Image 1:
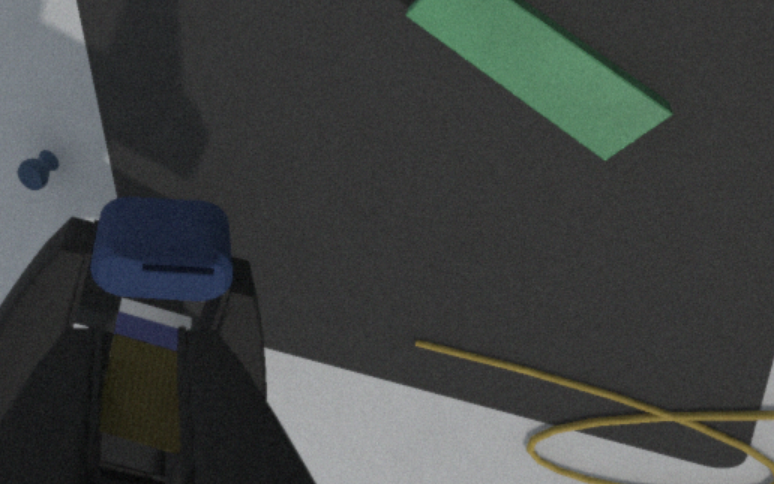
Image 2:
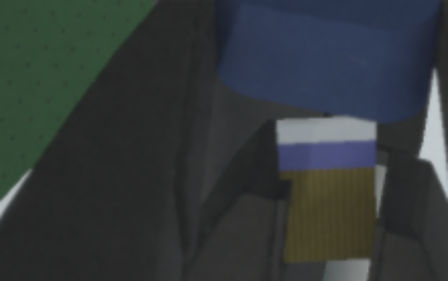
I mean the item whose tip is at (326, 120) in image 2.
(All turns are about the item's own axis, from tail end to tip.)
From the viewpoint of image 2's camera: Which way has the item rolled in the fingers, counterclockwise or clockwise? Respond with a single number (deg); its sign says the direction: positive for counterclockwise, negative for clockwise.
14
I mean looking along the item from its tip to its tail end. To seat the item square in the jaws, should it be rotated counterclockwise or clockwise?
Clockwise
